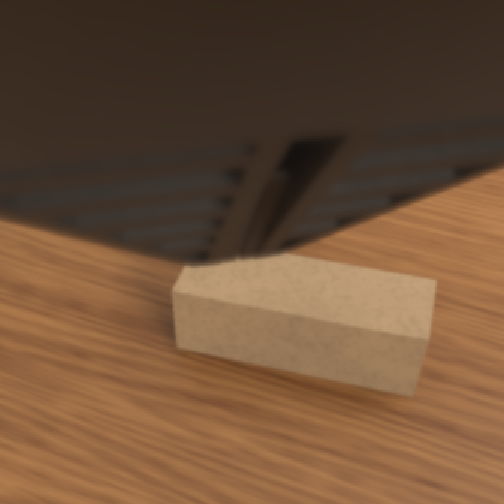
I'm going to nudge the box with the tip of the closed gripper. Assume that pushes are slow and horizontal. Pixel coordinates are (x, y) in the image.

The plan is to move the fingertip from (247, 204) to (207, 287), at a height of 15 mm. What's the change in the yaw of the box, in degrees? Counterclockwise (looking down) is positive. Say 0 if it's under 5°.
37
